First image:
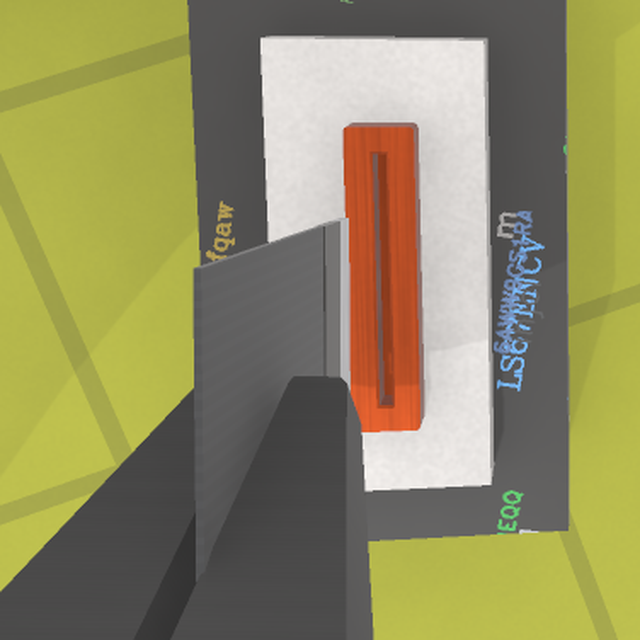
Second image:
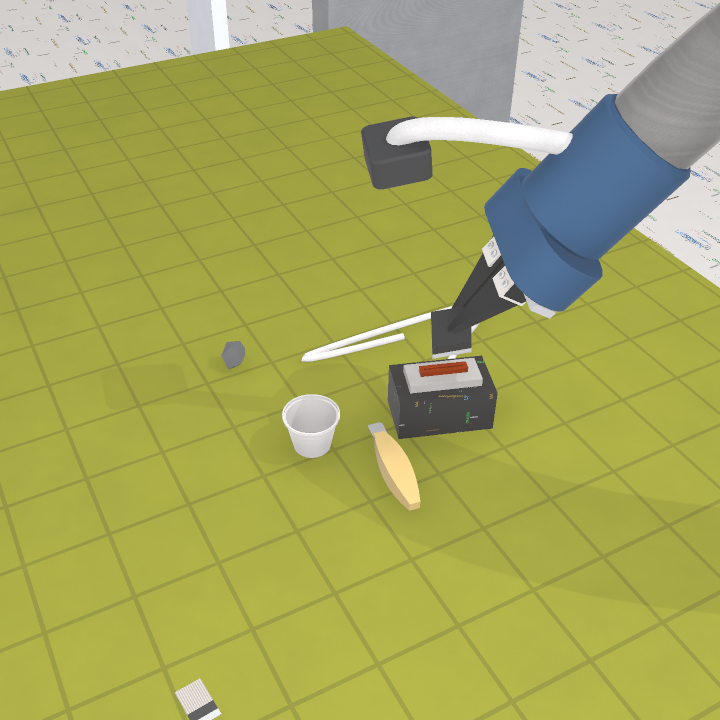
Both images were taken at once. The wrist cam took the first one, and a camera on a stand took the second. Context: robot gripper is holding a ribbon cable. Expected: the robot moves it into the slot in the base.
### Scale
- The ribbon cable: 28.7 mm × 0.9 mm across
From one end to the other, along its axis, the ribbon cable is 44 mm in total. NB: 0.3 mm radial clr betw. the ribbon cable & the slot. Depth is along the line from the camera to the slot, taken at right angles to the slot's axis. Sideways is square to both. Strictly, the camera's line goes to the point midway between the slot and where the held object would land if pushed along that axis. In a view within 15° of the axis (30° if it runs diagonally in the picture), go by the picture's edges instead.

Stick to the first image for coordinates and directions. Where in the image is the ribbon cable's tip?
(345, 354)

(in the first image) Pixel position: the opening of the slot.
(382, 281)

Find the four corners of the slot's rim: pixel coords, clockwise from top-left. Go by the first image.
(372, 154), (385, 154), (392, 405), (379, 406)

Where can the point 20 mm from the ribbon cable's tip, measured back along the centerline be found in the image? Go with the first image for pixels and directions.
(293, 396)

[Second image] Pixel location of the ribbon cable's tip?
(452, 354)

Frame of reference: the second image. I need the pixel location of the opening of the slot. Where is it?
(443, 367)

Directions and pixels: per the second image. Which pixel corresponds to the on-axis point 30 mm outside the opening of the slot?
(446, 334)

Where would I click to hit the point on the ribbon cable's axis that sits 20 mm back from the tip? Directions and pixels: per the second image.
(451, 334)

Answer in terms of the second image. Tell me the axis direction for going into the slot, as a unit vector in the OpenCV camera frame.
[0.00, 0.77, 0.63]

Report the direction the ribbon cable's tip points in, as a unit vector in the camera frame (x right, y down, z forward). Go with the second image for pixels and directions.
[0.08, 0.72, 0.69]

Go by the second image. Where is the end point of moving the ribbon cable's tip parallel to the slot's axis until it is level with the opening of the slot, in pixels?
(450, 368)

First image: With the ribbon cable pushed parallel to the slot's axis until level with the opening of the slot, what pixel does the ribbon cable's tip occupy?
(363, 323)

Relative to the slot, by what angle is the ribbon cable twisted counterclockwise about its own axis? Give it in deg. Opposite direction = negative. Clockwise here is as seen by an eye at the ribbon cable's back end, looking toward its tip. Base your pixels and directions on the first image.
-0.4

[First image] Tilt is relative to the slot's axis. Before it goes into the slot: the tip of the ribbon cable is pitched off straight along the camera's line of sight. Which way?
Away from the lens

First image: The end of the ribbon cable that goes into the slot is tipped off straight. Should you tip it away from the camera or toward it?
toward

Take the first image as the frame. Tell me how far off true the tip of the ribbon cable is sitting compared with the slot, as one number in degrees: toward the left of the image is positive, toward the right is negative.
-5.9°

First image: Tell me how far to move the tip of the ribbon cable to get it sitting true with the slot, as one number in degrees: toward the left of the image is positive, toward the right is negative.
5.9°

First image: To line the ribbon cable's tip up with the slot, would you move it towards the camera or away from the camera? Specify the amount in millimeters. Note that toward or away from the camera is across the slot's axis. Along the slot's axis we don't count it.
5.3 mm towards
